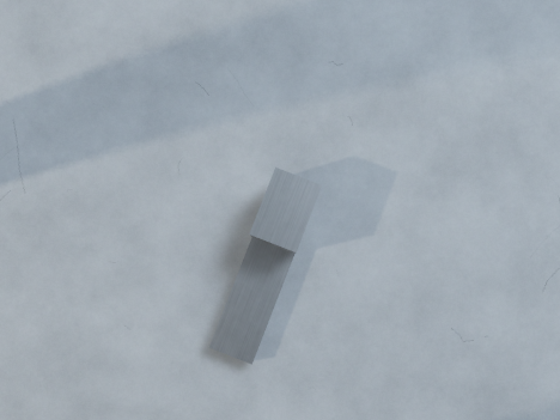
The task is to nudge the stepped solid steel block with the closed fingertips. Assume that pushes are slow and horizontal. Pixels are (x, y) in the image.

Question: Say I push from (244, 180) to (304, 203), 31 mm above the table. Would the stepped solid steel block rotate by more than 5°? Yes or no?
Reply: Yes
